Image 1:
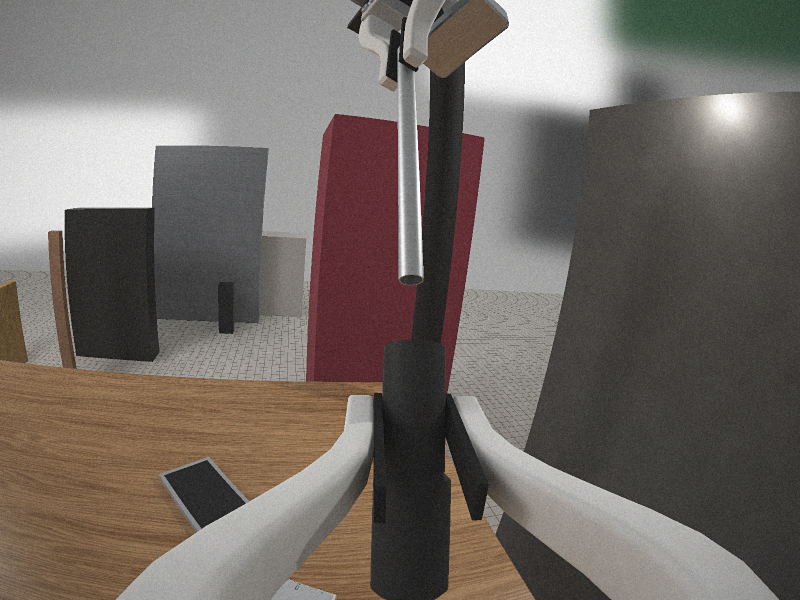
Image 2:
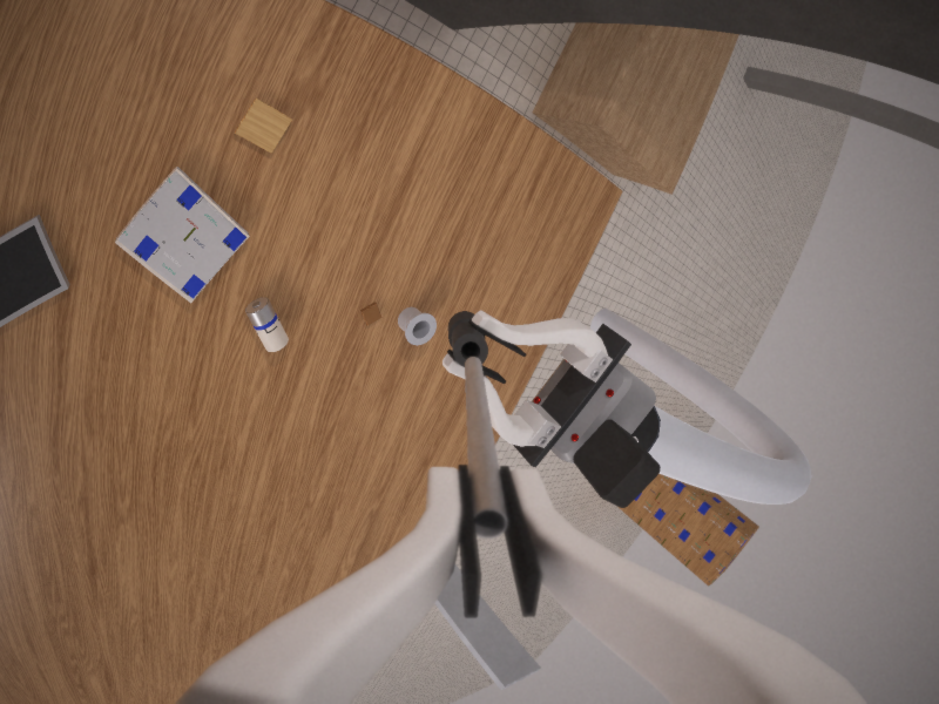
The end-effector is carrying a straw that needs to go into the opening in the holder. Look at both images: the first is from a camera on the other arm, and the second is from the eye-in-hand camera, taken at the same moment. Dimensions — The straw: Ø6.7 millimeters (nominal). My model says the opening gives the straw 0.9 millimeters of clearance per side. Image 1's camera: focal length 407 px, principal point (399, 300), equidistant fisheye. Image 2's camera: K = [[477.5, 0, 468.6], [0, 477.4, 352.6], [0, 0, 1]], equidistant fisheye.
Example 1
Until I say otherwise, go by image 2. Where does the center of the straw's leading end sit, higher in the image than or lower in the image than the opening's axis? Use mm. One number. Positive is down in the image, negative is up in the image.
1.5

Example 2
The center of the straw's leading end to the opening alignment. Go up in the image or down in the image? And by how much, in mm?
Up, 1.5 mm

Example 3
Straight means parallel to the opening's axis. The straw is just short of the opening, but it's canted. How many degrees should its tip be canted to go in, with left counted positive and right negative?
+2.0°

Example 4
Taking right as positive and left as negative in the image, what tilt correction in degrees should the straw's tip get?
-2.0°

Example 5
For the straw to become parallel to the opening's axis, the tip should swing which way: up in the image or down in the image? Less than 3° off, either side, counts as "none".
none

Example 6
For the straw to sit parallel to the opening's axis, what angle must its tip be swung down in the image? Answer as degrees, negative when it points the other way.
0.7
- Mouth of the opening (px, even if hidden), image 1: (414, 348)
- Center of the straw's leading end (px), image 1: (411, 280)
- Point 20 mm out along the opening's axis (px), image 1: (415, 276)
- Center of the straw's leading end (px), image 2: (473, 364)
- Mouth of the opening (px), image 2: (470, 351)
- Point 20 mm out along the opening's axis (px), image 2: (473, 362)
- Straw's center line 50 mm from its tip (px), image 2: (477, 408)
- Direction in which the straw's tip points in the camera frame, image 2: [-0.02, -0.23, 0.97]
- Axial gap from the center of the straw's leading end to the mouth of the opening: 18.5 mm
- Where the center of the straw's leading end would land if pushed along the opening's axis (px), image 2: (470, 354)
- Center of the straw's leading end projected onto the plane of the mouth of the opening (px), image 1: (410, 347)
